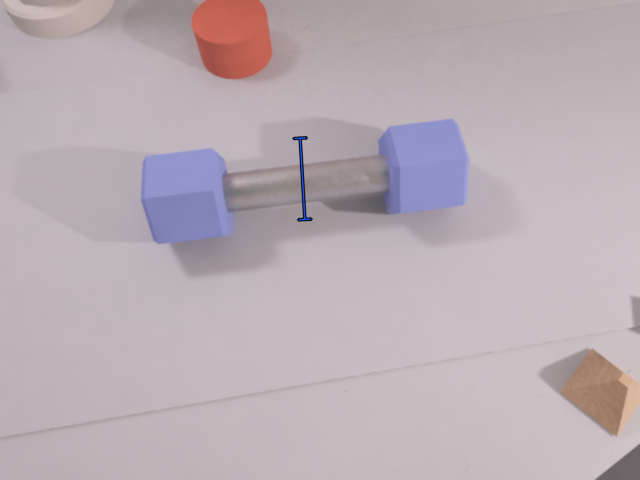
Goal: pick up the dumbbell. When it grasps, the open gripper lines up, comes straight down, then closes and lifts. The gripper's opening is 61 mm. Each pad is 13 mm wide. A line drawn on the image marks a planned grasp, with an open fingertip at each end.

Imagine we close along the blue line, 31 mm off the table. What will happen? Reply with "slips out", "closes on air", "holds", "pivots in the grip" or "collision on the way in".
slips out
